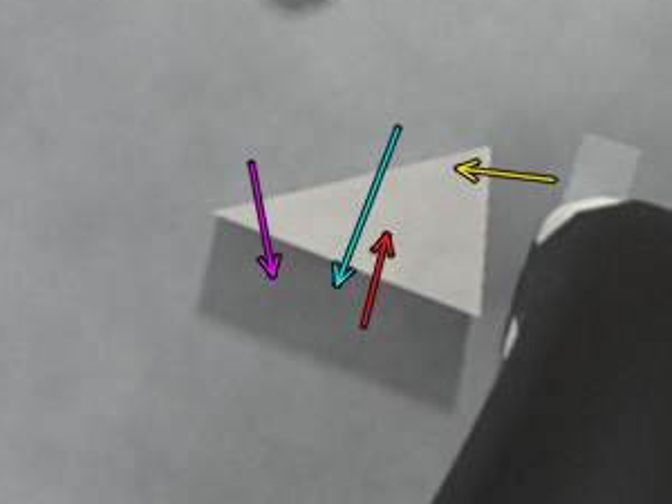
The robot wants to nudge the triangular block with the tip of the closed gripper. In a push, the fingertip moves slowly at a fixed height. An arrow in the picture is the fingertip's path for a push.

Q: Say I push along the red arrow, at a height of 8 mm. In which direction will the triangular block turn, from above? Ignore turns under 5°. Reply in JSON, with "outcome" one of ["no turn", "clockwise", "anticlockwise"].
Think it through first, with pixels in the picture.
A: The push goes from (363, 326) to (386, 235).
In the picture, it goes mostly up.
The center of mass is at (392, 225).
The push's line passes through the center of mass.
Pushing up, through the center of mass, slides it with almost no turn.
Answer: {"outcome": "no turn"}
